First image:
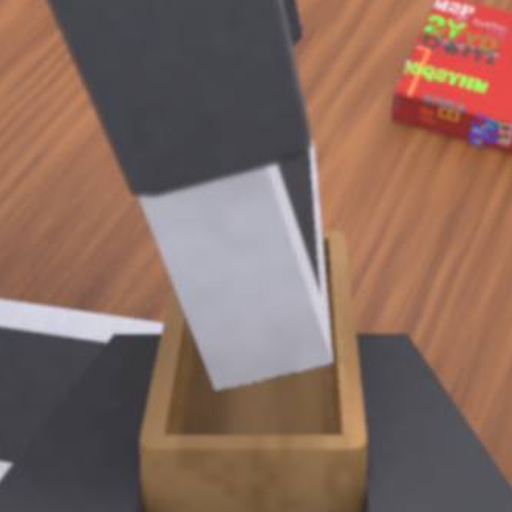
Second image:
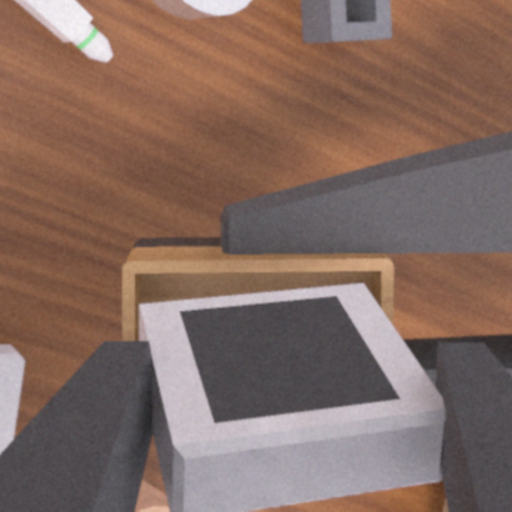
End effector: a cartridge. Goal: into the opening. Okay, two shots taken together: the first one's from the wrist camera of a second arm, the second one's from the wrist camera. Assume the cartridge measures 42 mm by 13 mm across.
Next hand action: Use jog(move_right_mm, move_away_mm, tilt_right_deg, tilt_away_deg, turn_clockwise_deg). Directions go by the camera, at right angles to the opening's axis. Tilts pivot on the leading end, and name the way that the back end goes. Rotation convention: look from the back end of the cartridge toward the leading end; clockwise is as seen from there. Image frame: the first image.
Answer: jog(-1.8, -1.5, 16, 12, 0)

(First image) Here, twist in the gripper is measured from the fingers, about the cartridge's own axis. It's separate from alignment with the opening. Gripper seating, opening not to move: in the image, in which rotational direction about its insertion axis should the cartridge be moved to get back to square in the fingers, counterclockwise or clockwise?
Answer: Counterclockwise

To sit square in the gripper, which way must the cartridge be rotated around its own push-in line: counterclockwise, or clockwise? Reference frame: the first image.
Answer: It must be rotated counterclockwise, by 3.4 degrees.

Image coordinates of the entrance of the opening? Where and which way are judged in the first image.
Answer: [259, 321]

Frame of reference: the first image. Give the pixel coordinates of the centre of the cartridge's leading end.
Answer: [274, 262]

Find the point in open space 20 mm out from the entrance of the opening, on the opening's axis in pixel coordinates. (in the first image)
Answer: [258, 167]

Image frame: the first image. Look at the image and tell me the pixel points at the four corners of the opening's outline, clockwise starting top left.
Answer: [198, 237], [329, 237], [343, 435], [163, 435]

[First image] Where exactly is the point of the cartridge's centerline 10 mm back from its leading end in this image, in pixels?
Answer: [251, 197]

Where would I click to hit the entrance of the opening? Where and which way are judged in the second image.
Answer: [259, 320]

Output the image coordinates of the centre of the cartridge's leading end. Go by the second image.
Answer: [252, 321]

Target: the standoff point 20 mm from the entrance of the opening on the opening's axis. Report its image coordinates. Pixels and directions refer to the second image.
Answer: [262, 351]

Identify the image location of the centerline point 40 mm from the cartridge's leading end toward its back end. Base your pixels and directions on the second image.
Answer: [313, 462]

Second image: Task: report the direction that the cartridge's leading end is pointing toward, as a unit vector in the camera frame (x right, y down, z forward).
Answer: [-0.27, -0.28, 0.92]

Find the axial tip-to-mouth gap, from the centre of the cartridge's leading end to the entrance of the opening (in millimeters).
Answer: 7.1 mm

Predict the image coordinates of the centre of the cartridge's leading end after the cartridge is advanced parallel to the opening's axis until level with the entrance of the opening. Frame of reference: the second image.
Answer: [251, 310]

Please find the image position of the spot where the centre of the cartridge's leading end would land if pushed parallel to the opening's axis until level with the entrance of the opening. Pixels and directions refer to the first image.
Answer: [274, 315]
